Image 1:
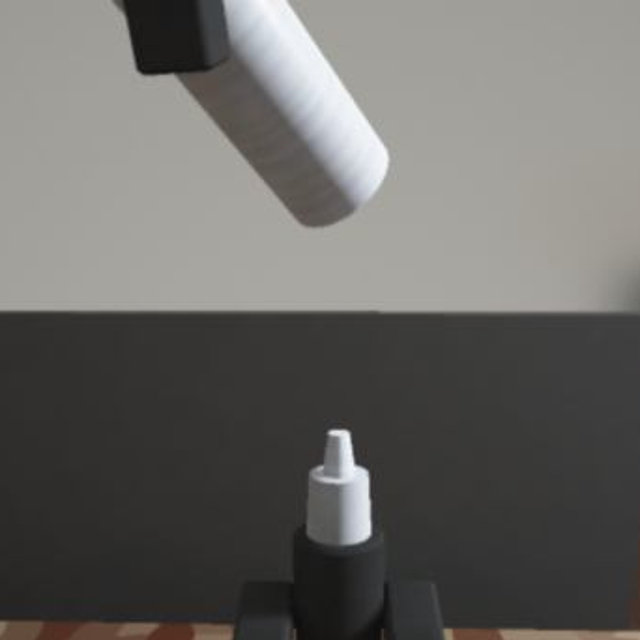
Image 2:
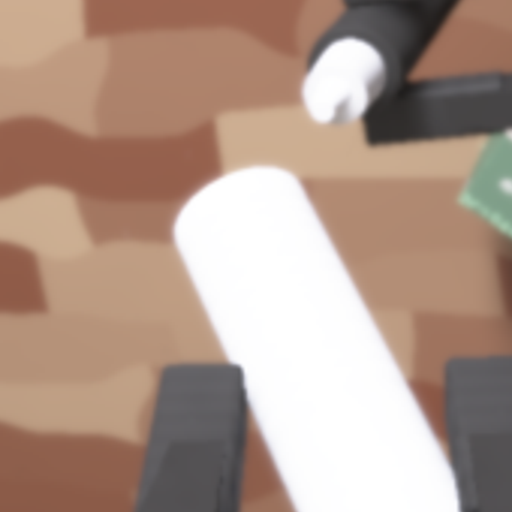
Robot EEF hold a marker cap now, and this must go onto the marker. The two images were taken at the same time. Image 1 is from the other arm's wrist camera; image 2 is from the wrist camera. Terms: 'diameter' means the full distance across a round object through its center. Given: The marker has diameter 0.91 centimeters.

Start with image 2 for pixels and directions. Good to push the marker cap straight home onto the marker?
Not yet. Swing the marker cap's tail end 37 degrees to the left and 27 degrees toward the top of the picture, pivoting on its leading end. Then guide it straight on.
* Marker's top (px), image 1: (338, 432)
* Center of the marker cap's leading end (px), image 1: (340, 185)
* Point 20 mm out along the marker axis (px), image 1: (338, 284)
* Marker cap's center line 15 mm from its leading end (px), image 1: (269, 91)
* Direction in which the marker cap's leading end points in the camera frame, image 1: [0.53, 0.48, 0.69]
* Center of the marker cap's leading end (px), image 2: (239, 214)
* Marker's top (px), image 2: (322, 110)
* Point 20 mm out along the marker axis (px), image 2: (272, 171)
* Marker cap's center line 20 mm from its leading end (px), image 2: (316, 372)
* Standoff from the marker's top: 32.2 mm
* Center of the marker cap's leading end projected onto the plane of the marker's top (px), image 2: (325, 108)
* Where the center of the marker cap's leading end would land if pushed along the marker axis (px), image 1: (340, 433)
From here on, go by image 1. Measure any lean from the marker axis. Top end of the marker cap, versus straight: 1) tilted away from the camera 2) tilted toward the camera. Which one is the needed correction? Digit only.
1
